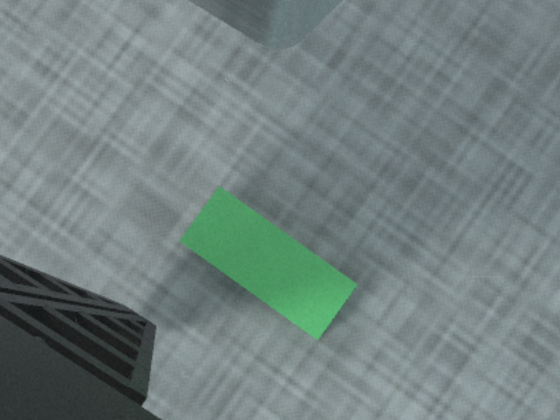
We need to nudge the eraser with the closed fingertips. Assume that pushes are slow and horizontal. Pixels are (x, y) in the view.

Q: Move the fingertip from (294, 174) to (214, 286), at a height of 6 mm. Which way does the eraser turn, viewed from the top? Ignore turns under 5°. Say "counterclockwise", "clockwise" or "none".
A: counterclockwise
